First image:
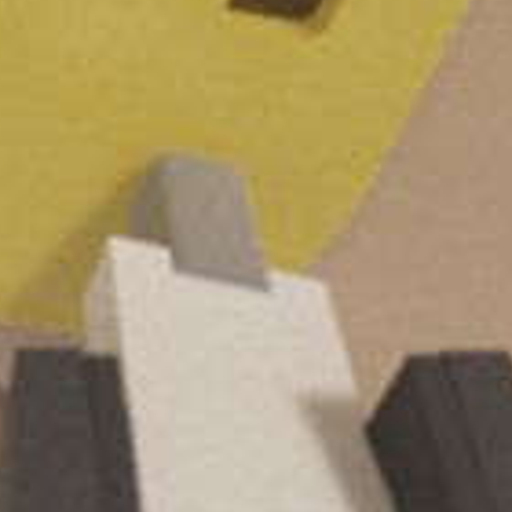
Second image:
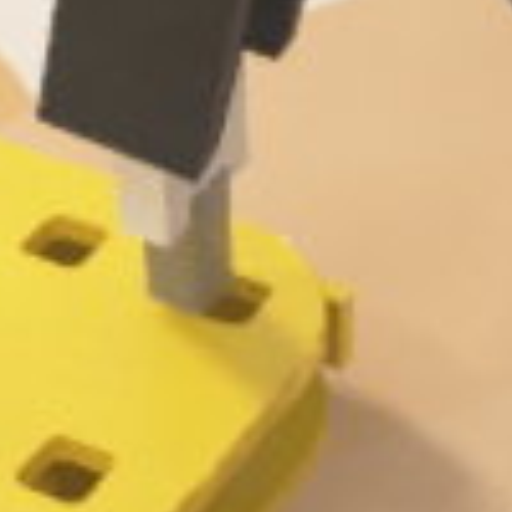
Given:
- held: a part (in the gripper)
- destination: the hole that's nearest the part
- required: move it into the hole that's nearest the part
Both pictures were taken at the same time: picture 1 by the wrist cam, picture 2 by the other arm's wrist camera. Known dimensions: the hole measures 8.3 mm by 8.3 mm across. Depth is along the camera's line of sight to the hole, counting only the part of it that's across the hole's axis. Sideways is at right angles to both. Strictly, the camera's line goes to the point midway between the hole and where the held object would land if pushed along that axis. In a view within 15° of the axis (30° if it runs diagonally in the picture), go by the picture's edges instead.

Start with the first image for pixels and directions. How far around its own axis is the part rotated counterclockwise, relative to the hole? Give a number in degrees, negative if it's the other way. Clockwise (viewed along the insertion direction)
-1

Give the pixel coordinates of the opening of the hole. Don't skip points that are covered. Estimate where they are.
[185, 227]

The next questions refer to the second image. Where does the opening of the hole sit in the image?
[227, 297]

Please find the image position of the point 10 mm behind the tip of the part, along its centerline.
[186, 217]

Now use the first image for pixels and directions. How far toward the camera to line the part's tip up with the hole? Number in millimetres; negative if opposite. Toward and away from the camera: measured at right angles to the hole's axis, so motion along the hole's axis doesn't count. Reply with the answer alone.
-4

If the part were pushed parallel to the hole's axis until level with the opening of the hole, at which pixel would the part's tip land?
[180, 186]

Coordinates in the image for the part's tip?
[183, 195]

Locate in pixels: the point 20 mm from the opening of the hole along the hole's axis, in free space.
[234, 377]

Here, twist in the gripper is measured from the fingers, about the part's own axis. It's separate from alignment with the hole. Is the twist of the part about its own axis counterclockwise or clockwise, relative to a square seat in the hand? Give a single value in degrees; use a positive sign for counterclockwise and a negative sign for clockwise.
-11

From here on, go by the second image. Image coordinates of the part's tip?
[189, 286]

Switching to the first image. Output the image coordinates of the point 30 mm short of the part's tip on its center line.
[232, 447]

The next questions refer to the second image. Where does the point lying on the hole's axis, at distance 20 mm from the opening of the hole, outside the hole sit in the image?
[222, 147]

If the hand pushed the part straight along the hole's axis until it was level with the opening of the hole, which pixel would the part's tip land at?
[190, 296]

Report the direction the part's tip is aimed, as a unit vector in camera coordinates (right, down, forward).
[0.02, 0.83, 0.55]

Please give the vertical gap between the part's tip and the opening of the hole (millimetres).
1 mm

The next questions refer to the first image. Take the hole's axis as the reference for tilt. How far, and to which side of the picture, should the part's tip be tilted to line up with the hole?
4° to the left

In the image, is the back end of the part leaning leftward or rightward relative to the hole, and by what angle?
Leftward, 4°
